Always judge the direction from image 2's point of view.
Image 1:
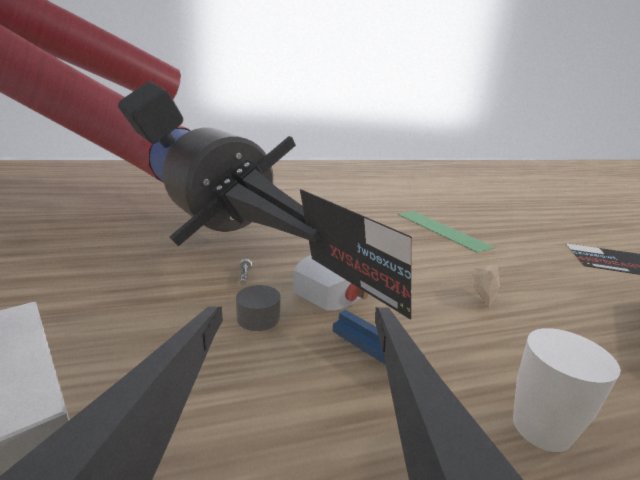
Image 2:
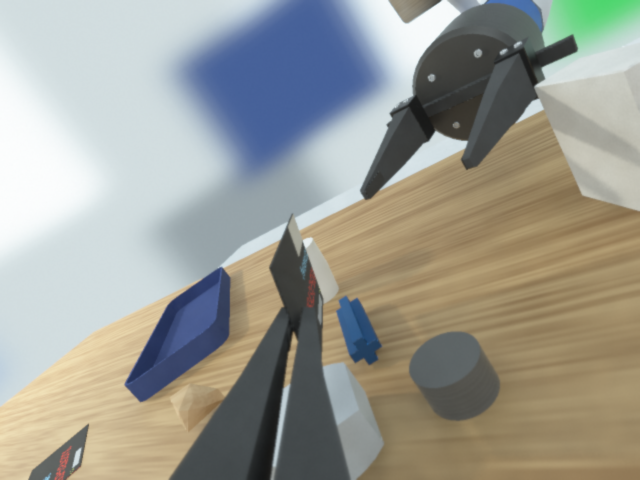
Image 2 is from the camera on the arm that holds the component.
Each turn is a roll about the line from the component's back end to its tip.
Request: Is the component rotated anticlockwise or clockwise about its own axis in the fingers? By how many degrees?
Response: 18° anticlockwise
